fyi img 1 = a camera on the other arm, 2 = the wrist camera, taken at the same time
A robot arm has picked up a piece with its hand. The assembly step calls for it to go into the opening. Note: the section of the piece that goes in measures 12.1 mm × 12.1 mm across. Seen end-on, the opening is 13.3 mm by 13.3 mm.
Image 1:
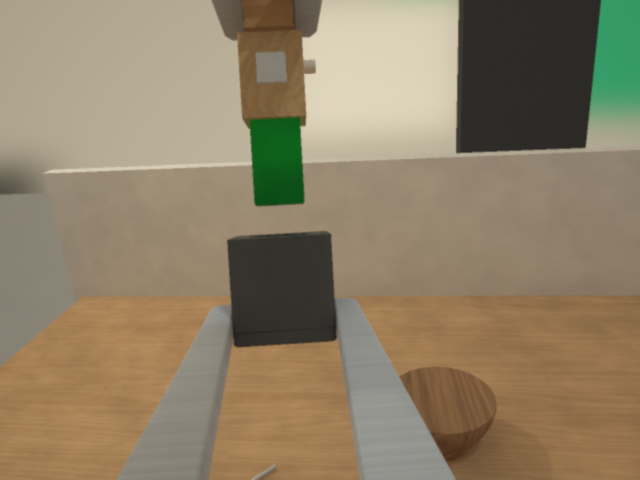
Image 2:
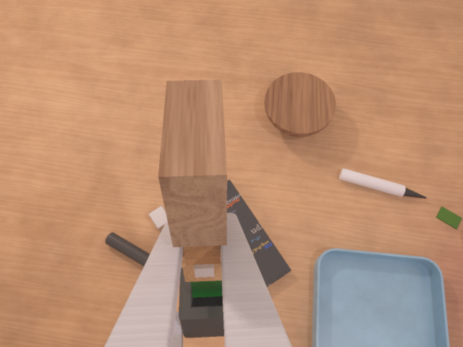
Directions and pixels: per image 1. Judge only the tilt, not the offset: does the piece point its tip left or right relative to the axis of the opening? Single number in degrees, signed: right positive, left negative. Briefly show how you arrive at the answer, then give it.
Tip at [280, 205]
30 mm back along its center line: [273, 84]
If it were straight, that would be at [273, 84]
The difference has a component of 0.1 px right
At about 4.02 px/mm, that's 0.1 / 4.02 = 0.0 mm
Its back end leans asin(0.0 / 30) = 0° that way
=> 0
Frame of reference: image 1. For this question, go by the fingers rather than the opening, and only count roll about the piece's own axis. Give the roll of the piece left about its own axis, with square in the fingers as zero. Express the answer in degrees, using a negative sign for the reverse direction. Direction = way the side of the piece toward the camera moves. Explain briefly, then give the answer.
Across its tip, its midline runs from [257, 206] to [303, 203]
Square in the fingers, that would run from [257, 206] to [303, 203]
So it's rolled about 0°
=> 0
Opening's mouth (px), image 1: [280, 235]
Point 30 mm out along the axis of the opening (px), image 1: [273, 115]
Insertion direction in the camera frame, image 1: [0.06, 1.00, 0.05]
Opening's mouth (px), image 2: [207, 290]
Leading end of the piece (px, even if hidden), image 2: [207, 283]
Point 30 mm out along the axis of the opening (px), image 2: [204, 259]
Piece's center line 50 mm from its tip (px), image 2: [201, 220]
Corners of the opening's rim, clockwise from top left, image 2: [192, 277], [221, 276], [222, 305], [191, 306]
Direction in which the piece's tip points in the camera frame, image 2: [-0.01, 0.63, 0.77]
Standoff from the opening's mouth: 7.5 mm
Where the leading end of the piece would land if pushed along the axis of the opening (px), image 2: [207, 290]
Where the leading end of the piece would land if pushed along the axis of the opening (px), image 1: [282, 234]
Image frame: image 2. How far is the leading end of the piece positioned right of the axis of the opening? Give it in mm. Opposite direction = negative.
0.4
